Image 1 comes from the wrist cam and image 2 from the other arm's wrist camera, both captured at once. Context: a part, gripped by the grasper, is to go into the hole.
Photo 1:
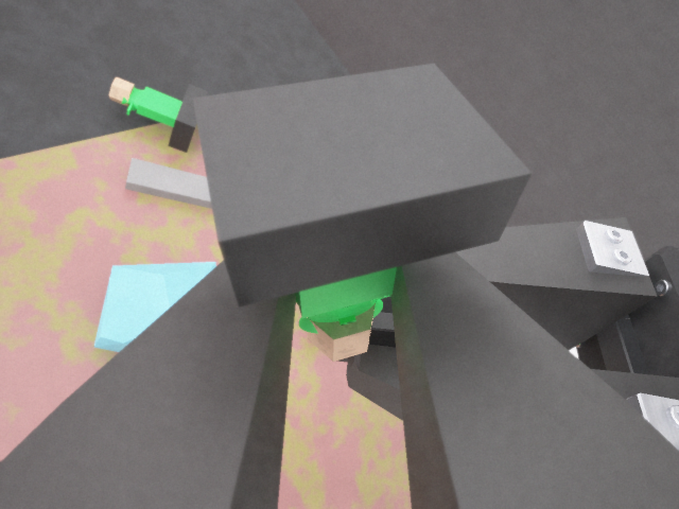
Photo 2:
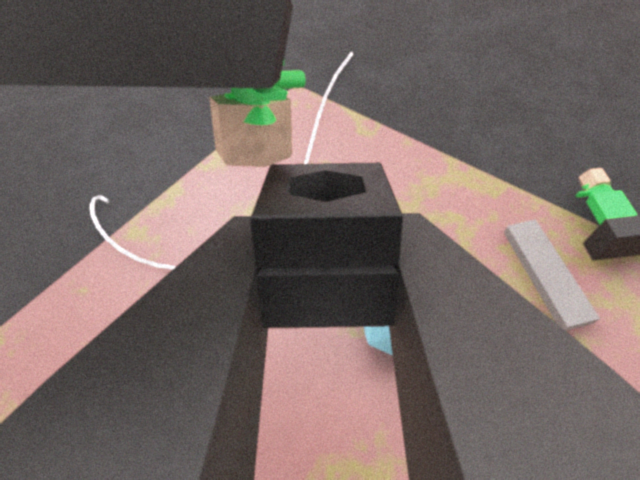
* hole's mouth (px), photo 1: (388, 288)
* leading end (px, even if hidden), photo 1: (340, 331)
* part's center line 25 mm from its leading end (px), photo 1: (343, 269)
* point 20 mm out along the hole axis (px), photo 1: (396, 241)
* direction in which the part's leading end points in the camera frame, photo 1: [-0.03, 0.63, 0.77]
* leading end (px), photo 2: (254, 155)
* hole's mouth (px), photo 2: (325, 184)
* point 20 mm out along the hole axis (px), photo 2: (323, 68)
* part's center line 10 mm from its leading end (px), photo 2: (250, 105)
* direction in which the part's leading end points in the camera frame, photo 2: [-0.01, 0.88, 0.47]
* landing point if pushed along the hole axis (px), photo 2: (255, 167)
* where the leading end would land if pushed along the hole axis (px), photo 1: (340, 336)
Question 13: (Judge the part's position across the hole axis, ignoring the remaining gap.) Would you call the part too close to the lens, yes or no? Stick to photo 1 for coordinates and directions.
Yes
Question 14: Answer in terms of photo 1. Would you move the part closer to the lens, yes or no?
No
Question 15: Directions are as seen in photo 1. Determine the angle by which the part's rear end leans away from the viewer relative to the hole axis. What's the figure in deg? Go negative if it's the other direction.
2
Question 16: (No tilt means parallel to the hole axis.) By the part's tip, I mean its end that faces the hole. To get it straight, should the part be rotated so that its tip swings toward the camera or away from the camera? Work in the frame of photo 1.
Away from the camera
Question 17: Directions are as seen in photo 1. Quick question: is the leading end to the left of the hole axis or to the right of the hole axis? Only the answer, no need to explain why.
left
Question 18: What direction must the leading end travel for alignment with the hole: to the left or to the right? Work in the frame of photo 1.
right
